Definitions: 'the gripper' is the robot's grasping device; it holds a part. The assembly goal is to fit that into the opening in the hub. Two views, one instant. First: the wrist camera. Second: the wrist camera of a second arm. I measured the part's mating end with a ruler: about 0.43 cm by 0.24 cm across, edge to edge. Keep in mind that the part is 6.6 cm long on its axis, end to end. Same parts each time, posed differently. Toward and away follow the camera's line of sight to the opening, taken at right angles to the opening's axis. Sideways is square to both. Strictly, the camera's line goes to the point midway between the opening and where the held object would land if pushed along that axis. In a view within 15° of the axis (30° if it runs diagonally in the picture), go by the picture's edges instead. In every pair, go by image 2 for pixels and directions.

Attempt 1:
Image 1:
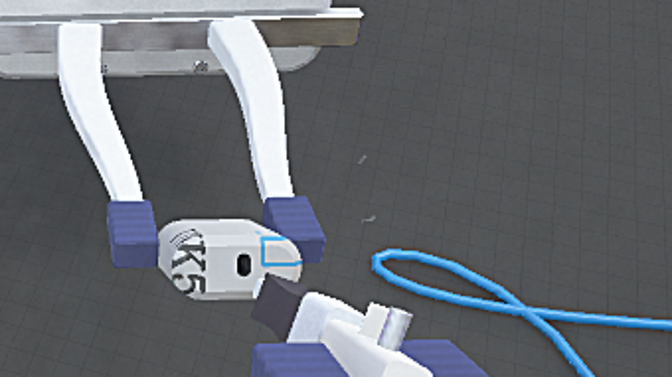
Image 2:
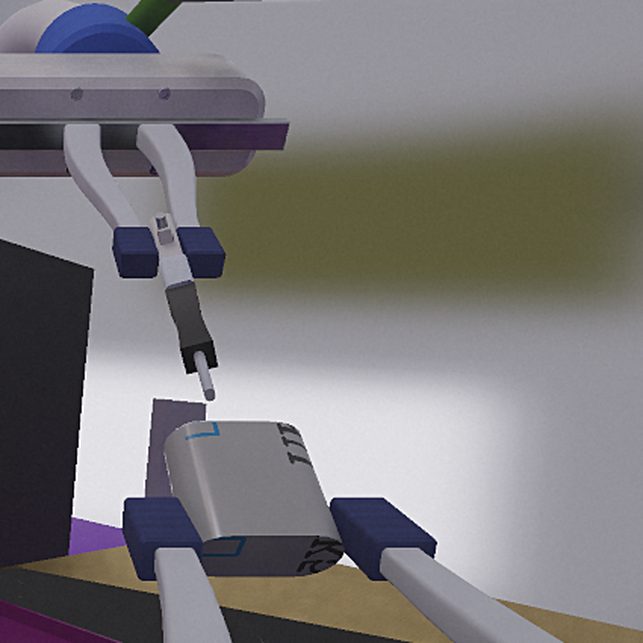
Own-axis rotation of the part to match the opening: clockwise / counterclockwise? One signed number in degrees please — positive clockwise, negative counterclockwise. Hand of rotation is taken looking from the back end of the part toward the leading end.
-20
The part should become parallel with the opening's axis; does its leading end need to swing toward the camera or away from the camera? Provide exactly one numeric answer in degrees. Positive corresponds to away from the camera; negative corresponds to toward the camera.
0
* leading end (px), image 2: (209, 395)
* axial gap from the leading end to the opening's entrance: 13.1 mm

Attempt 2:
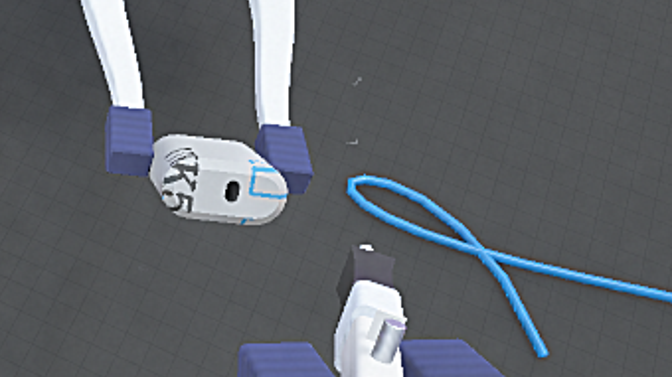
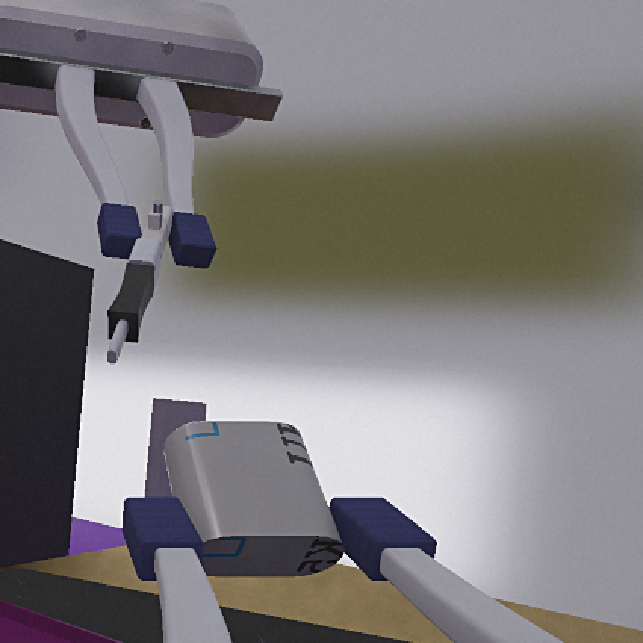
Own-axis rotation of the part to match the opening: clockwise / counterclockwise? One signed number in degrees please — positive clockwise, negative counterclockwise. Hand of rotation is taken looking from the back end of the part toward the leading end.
-7
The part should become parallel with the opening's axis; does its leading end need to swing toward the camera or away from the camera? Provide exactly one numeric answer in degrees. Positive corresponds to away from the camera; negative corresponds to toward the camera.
8
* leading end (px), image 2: (112, 357)
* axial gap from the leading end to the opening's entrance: 26.1 mm

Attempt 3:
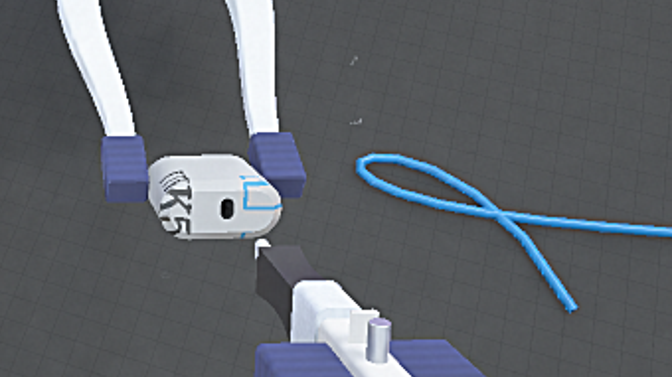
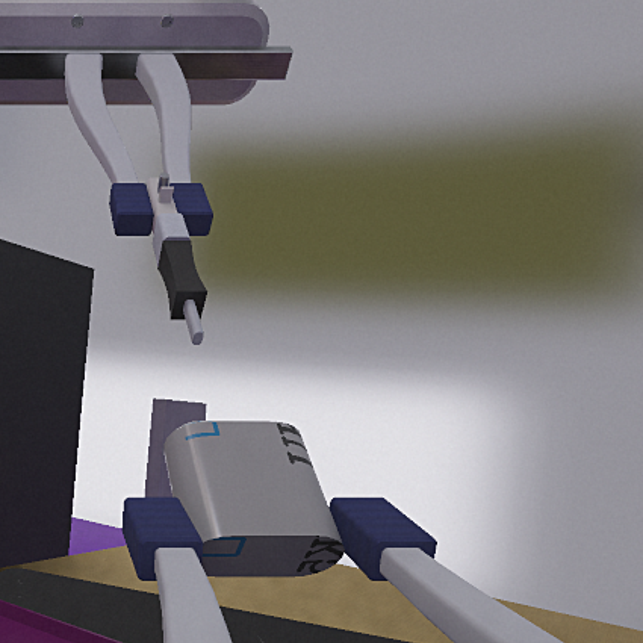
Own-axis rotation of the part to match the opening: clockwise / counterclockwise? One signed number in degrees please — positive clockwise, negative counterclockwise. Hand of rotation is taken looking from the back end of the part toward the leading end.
0
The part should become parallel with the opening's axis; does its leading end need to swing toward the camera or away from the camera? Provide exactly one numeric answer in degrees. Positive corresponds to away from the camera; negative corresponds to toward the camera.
0
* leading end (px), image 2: (197, 338)
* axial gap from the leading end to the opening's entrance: 28.8 mm

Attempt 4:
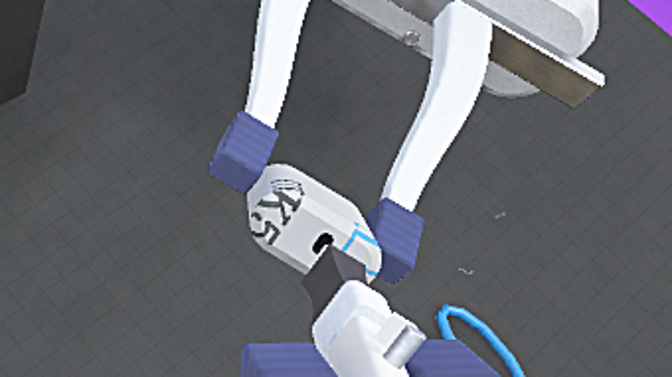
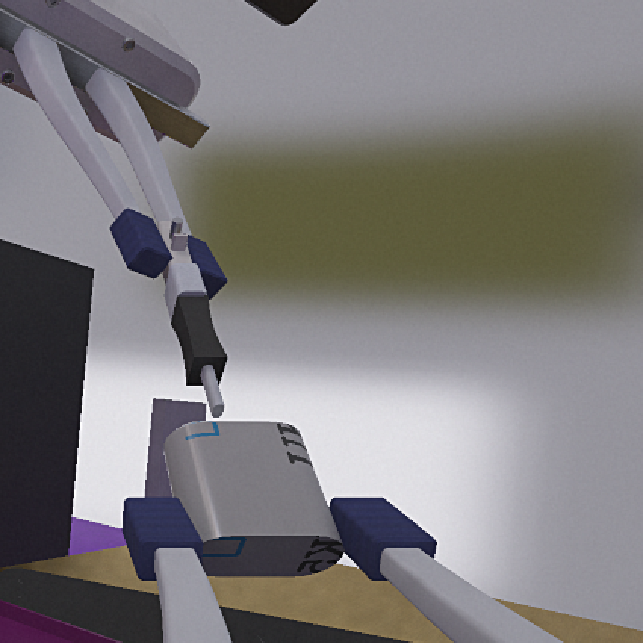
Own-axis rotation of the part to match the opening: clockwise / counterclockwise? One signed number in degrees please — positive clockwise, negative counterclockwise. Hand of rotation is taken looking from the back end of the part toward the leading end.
0
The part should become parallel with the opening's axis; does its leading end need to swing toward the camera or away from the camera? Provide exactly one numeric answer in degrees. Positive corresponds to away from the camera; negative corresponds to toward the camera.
0
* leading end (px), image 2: (218, 411)
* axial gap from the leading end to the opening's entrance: 6.5 mm
